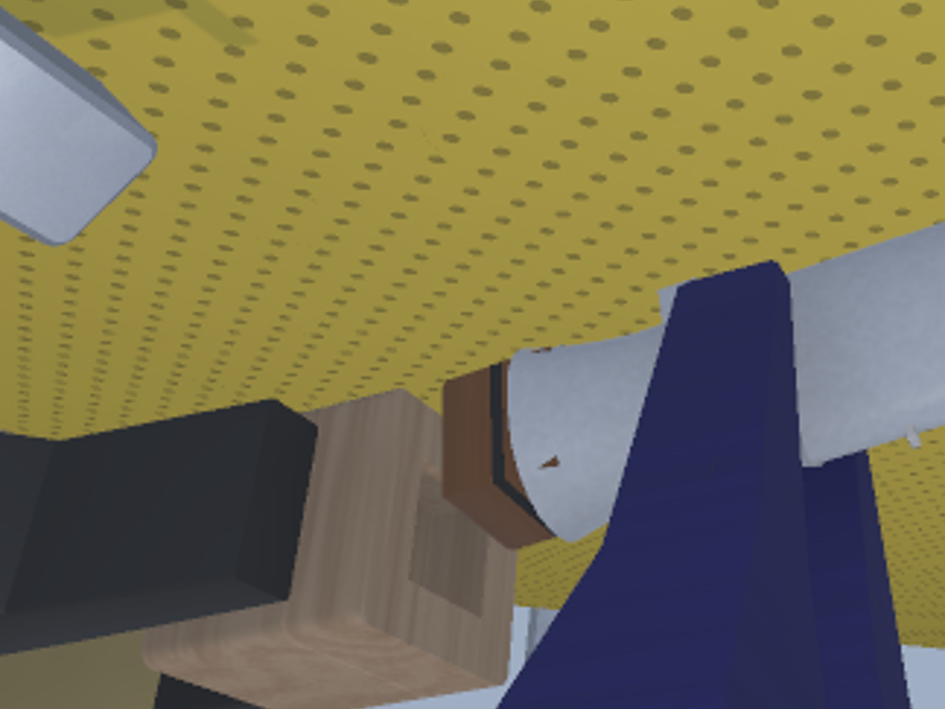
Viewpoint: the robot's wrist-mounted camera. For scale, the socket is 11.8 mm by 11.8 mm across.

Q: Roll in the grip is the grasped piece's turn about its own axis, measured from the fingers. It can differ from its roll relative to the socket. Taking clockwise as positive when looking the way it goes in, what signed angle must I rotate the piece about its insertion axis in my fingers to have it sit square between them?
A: 5°

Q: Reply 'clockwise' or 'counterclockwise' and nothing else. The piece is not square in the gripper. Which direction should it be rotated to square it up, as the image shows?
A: clockwise

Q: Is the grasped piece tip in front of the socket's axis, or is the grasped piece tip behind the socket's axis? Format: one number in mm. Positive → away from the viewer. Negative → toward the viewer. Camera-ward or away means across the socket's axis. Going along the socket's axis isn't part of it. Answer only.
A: -13

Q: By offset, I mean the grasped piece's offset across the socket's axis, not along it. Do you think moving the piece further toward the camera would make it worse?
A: Yes

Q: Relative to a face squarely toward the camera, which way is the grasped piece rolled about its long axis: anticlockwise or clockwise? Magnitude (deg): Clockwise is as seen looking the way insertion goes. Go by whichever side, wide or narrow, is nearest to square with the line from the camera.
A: clockwise, 34°

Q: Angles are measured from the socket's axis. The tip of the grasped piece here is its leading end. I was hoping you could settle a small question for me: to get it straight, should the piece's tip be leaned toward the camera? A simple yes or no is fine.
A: No

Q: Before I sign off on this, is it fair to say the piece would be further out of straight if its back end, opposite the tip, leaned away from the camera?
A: Yes
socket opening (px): (452, 539)
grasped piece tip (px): (474, 468)
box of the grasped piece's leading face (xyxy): [442, 386, 505, 548]
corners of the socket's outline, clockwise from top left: (423, 458), (491, 503), (481, 618), (408, 579)
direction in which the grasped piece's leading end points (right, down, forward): [-0.94, 0.31, 0.15]
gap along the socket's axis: 12 mm
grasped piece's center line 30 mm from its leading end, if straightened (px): (815, 391)
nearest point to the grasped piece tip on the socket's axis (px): (560, 516)
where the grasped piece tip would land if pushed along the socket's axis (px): (357, 494)
